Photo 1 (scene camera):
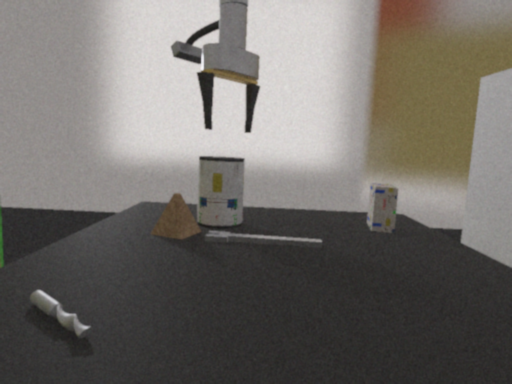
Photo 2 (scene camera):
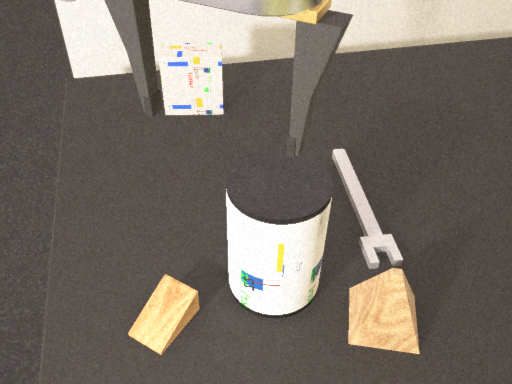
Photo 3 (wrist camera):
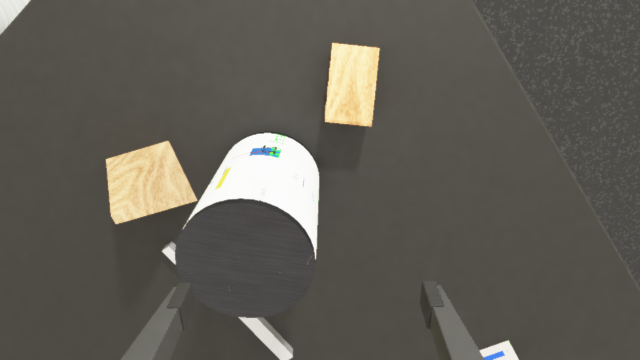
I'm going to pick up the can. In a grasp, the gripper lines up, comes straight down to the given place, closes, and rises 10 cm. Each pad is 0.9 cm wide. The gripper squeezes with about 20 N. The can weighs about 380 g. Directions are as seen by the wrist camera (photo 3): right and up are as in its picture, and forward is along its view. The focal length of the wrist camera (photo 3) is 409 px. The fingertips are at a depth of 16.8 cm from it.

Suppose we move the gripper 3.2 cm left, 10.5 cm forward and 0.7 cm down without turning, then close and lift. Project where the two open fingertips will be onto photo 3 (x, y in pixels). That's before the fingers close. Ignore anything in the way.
(193, 261) and (332, 260)

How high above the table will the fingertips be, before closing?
6.2 cm

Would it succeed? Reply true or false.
false

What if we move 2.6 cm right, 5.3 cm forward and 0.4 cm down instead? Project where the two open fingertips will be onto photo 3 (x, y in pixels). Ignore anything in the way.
(271, 273) and (444, 272)

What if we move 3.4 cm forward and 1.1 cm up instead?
(215, 251) and (403, 250)

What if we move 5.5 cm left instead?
(61, 293) and (285, 292)
